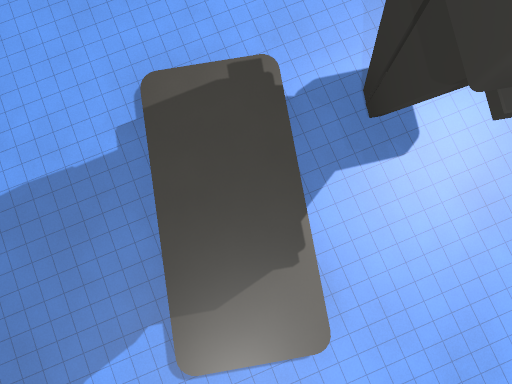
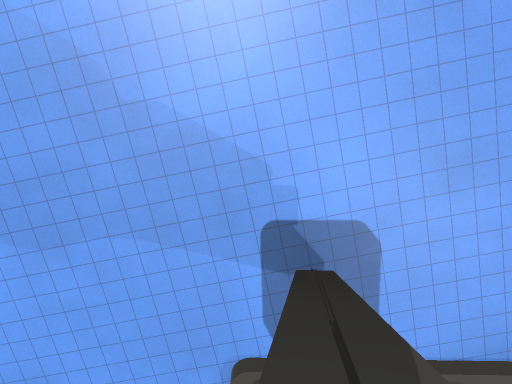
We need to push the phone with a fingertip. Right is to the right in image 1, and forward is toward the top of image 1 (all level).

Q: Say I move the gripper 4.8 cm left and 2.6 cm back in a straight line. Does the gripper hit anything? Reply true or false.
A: true
